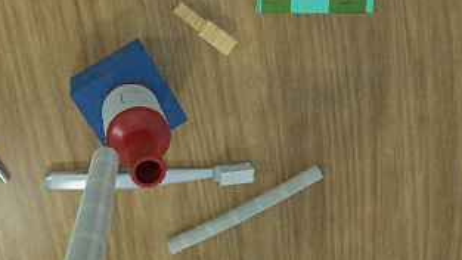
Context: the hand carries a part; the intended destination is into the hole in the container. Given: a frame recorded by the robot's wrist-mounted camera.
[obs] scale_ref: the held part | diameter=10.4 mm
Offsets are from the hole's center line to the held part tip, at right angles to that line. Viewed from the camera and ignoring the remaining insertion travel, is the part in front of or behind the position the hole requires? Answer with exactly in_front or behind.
in_front

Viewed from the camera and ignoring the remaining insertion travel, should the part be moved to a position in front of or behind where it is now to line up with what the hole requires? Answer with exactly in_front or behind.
behind

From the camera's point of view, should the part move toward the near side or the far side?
Toward the far side.

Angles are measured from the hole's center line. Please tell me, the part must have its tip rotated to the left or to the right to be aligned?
To the left.

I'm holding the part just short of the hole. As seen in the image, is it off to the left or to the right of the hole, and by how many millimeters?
To the left, 15.4 mm
